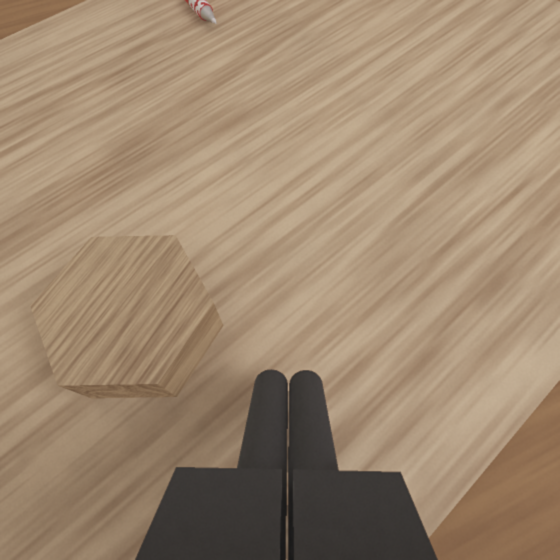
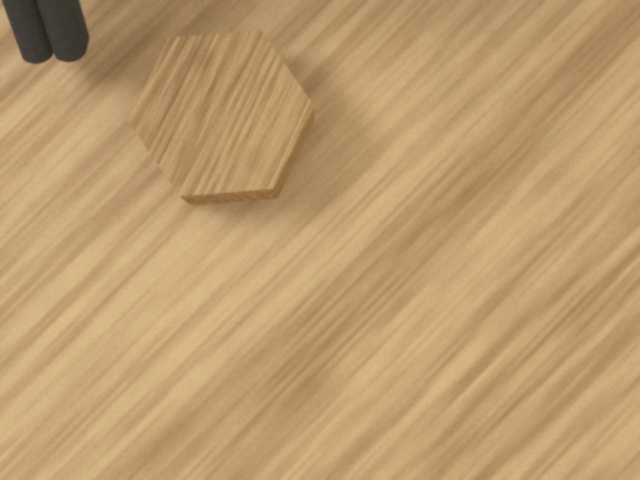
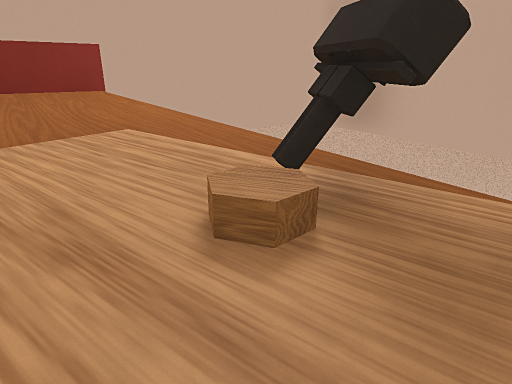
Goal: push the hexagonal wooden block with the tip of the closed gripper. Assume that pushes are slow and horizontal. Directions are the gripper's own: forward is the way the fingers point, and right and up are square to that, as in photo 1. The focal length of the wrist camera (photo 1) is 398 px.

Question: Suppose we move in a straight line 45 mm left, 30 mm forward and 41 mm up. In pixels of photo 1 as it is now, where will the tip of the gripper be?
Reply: (178, 263)

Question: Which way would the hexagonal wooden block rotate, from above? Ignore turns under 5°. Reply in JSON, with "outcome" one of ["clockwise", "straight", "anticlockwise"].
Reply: {"outcome": "anticlockwise"}
